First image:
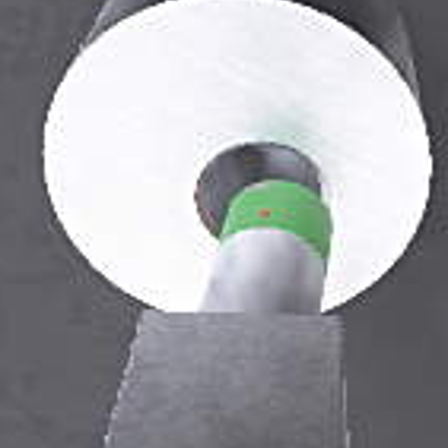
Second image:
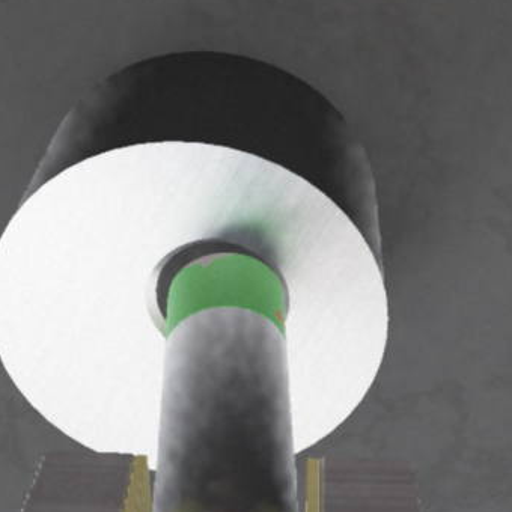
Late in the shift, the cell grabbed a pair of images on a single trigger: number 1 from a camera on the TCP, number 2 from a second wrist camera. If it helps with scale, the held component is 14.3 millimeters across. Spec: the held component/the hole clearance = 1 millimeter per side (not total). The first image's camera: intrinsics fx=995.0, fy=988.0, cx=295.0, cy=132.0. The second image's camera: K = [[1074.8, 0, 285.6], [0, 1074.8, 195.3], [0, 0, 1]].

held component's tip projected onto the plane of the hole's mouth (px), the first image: [281, 209]
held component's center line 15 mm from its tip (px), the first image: [263, 296]
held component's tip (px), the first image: [280, 222]
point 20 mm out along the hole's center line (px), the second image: [202, 400]
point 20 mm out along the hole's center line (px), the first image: [252, 289]
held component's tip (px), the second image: [226, 297]
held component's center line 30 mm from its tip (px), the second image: [225, 484]
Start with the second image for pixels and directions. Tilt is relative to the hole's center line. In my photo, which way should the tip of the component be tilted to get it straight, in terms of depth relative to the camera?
Away from the camera
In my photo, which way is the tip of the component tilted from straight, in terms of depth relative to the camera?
Toward the camera
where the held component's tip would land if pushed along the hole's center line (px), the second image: [228, 283]
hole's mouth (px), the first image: [262, 200]
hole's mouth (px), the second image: [217, 300]
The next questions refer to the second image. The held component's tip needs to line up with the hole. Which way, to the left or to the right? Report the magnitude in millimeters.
left, 1 mm
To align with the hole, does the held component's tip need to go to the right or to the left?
left
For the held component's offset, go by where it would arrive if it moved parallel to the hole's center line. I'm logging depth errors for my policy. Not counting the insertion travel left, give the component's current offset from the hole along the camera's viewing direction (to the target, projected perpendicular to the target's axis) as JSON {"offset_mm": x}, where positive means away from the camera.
{"offset_mm": -3}
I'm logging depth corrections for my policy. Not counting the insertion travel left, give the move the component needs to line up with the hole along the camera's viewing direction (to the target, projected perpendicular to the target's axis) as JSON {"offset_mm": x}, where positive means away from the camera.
{"offset_mm": 3}
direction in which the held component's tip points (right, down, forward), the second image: [-0.04, -0.55, 0.83]
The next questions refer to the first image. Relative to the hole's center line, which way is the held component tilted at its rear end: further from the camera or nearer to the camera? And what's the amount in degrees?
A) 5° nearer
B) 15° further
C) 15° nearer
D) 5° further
D
